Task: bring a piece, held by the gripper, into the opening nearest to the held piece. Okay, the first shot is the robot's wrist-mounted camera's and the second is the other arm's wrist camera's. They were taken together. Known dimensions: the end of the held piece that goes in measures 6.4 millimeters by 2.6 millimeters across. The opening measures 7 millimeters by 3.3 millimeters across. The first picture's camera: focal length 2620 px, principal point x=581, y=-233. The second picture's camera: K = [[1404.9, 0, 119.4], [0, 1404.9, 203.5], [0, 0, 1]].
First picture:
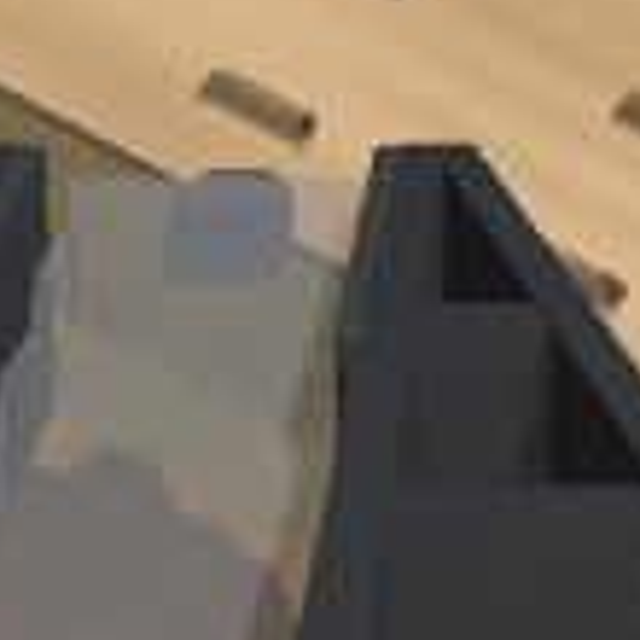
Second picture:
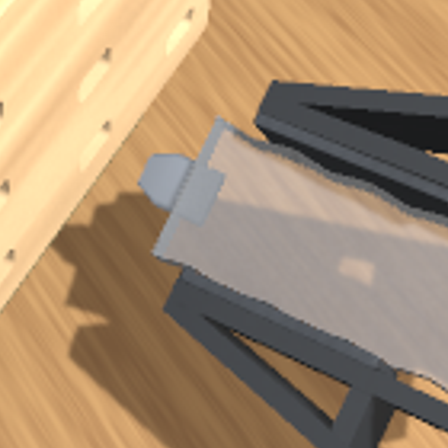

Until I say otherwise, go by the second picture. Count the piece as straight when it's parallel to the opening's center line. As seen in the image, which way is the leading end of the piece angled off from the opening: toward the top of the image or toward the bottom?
top

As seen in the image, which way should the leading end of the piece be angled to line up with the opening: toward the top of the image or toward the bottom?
bottom

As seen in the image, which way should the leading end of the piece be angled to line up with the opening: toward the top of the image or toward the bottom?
bottom

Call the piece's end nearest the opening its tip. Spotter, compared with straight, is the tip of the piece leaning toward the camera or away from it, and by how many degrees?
Toward the camera, 4°

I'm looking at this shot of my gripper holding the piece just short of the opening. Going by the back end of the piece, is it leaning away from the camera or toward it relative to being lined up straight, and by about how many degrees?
Away from the camera, 4°

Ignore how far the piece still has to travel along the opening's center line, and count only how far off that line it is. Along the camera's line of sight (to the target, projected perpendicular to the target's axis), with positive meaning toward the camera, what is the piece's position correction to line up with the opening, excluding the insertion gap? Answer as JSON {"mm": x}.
{"mm": 1.1}

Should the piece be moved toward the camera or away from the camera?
toward the camera

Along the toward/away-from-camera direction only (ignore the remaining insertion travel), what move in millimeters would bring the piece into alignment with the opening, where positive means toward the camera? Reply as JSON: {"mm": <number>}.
{"mm": 1.1}
